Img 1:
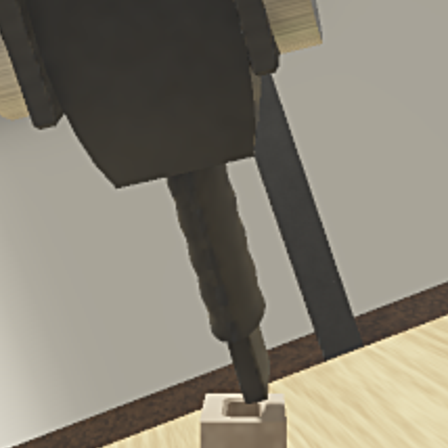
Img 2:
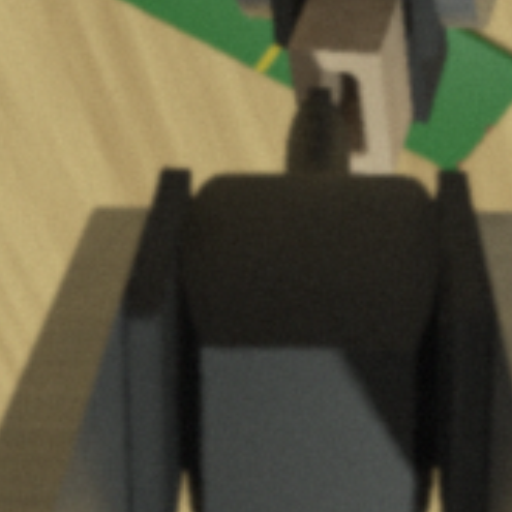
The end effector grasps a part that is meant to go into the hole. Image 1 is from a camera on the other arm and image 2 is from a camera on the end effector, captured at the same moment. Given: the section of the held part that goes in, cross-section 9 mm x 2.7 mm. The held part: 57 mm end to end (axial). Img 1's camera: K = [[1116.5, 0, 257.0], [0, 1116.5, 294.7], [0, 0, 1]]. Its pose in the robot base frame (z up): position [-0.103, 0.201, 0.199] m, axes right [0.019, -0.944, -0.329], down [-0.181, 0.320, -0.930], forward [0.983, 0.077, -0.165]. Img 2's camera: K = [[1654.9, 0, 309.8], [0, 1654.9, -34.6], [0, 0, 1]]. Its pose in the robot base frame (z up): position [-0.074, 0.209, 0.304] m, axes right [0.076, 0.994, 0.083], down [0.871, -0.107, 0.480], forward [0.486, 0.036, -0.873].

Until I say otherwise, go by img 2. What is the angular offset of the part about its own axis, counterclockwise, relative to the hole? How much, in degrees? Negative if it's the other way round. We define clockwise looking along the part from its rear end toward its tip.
-4

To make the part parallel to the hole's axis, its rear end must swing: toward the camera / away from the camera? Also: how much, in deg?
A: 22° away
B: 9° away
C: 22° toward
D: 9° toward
A

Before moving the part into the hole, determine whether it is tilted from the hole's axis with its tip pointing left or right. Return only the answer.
Left

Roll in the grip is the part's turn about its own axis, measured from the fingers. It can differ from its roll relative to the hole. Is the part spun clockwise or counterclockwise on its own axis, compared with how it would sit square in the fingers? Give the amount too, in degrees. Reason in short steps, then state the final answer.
Across its tip, its midline runs from (305, 128) to (331, 128)
Square in the fingers, that would run from (305, 128) to (331, 128)
So it's rolled about 0°
So: 0°
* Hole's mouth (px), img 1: (244, 406)
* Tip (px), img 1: (258, 383)
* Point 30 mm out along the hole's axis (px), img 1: (243, 138)
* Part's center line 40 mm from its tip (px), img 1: (157, 35)
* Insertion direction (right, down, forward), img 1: [0.00, 0.99, 0.10]
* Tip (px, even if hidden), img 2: (318, 128)
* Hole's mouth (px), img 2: (341, 114)
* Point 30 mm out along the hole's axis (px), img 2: (262, 335)
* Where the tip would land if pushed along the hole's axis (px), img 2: (325, 110)
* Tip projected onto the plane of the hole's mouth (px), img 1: (258, 407)

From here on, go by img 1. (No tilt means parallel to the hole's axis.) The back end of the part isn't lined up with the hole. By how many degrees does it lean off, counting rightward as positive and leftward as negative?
-14°

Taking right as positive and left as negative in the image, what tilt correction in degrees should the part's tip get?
-14°

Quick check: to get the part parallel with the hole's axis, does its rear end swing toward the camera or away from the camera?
Away

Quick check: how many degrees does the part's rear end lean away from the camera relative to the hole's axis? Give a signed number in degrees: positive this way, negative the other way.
-18
